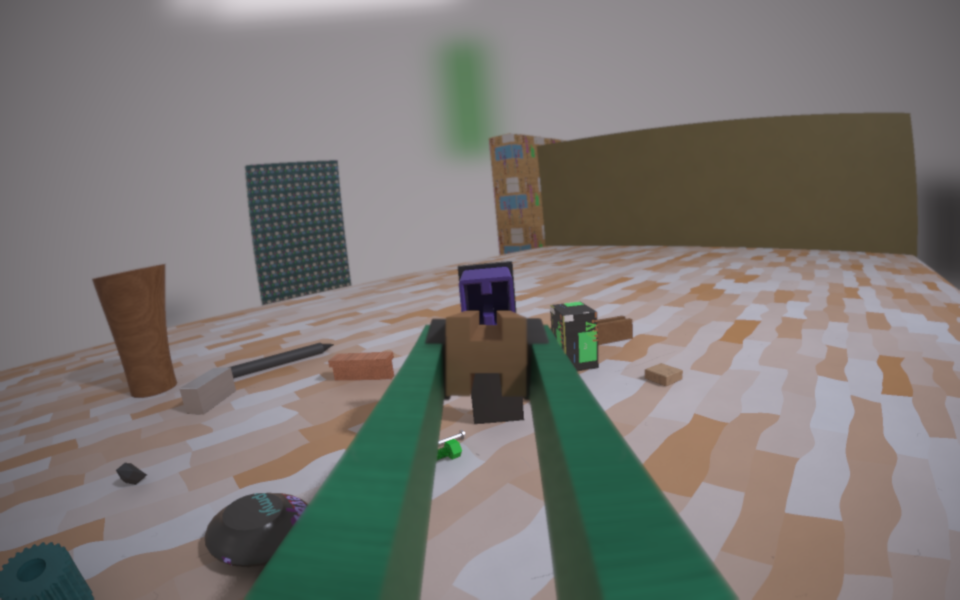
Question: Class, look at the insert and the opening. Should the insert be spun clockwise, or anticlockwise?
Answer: anticlockwise

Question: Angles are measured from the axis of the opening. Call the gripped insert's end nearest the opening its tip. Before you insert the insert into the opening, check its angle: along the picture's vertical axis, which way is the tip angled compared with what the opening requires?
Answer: Down

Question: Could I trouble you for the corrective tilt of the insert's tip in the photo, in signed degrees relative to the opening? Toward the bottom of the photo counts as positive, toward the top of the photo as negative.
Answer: -11.4°

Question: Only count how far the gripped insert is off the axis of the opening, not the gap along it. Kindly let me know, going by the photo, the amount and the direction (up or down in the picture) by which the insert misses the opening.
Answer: Down, 5 mm

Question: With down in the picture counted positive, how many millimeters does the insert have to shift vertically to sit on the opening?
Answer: -5 mm
